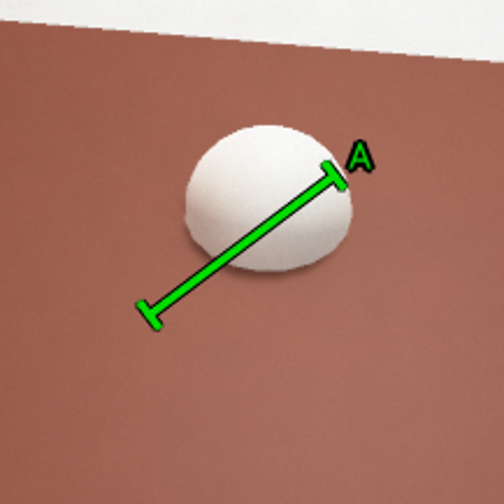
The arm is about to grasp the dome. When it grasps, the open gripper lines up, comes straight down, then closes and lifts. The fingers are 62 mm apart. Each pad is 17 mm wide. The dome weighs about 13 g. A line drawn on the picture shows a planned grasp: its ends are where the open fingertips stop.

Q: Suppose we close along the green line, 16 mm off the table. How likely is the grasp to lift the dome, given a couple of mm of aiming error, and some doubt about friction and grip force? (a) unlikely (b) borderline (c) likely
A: a
